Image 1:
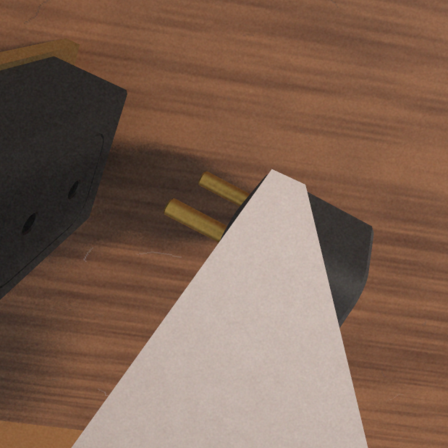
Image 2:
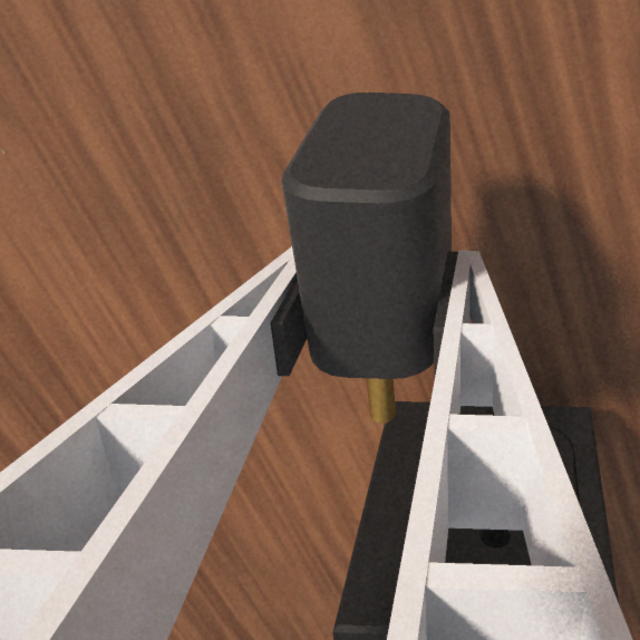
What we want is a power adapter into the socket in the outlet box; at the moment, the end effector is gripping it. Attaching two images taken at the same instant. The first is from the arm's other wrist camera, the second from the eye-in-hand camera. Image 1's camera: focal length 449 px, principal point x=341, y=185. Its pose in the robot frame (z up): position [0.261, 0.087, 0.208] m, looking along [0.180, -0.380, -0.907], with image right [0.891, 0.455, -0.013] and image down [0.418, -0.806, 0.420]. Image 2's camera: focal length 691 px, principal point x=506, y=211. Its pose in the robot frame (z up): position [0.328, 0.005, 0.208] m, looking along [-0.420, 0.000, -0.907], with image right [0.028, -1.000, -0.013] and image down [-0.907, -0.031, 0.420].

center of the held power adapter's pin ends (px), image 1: x=185, y=190
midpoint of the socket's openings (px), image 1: x=54, y=205
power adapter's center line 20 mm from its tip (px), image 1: x=256, y=227
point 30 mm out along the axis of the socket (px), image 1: x=165, y=250
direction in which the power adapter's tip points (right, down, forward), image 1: [-0.88, -0.47, -0.06]
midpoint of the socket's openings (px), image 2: x=496, y=494
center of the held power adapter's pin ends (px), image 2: x=391, y=374
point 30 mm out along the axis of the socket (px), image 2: x=500, y=373
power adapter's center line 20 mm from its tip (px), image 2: x=385, y=289
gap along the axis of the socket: 29.1 mm
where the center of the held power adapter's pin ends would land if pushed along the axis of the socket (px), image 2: x=397, y=491
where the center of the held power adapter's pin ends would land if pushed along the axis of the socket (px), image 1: x=71, y=140

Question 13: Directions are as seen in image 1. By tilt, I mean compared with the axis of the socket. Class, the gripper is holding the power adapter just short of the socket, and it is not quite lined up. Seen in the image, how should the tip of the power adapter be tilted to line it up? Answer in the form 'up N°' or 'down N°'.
down 5°

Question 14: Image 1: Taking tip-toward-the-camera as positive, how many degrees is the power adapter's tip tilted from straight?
-6 degrees

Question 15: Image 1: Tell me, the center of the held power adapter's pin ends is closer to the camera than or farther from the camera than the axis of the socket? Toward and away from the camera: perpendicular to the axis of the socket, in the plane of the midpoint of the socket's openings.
closer

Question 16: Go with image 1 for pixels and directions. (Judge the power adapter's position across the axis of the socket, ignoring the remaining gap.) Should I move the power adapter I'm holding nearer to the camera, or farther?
I should move it farther.

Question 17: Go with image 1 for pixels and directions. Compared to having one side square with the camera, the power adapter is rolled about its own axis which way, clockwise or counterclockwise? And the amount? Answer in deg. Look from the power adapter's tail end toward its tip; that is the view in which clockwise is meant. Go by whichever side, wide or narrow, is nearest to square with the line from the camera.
32° counterclockwise
